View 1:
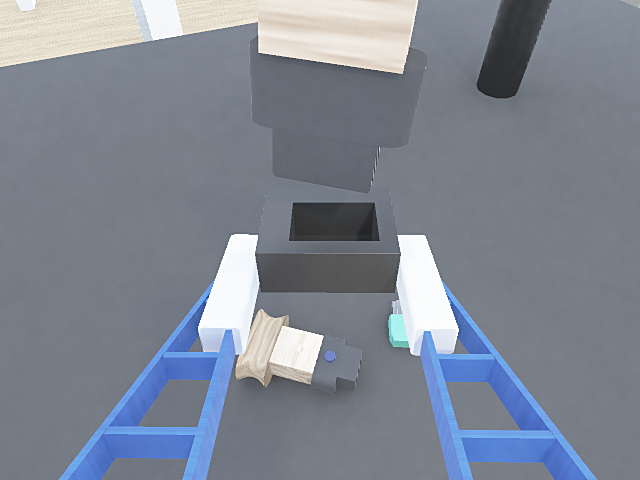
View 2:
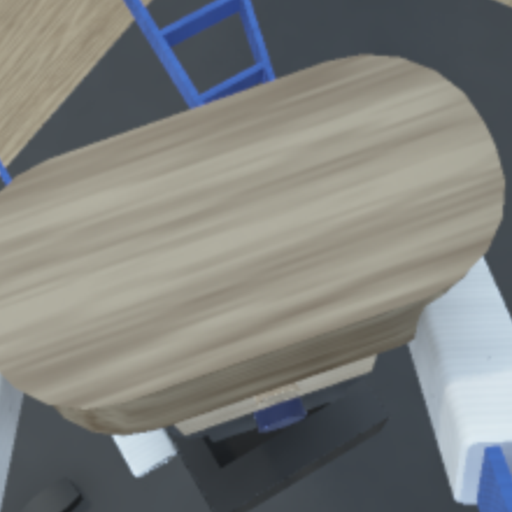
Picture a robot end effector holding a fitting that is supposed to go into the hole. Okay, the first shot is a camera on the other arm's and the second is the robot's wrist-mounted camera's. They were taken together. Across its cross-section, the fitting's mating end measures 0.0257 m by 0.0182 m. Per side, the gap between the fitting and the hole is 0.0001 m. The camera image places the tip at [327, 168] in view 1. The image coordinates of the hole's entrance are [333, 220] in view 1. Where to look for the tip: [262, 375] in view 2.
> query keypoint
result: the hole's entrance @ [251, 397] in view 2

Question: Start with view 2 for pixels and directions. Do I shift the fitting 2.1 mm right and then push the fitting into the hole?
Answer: Not yet. That move goes the wrong way. Tilt the fitting's rear end 3° right and 4° up in the image, pivoting on its tip. Turn it 12° counterclockwise, as seen from its rear end. Move the fitting 2.1 mm left. Then push it straight in.
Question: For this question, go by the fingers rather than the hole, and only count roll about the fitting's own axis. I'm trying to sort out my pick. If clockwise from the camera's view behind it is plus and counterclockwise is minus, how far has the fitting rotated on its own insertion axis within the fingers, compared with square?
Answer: -16°
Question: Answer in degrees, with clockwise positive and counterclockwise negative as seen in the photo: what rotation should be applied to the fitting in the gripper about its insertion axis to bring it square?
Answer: +16°
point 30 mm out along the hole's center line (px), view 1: [335, 128]
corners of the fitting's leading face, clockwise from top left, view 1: [293, 147], [375, 161], [367, 193], [275, 176]
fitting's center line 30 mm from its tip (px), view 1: [338, 54]
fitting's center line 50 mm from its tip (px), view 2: [248, 310]
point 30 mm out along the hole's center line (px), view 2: [251, 359]
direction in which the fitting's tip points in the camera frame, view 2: [0.12, 0.28, 0.95]
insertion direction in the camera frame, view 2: [0.06, 0.34, 0.94]
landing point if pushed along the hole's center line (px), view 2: [261, 396]
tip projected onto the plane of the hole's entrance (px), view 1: [327, 218]
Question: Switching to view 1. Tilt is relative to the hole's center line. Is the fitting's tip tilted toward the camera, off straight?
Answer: Yes.
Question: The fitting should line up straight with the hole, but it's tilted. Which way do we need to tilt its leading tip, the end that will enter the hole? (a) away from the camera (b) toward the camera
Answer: a
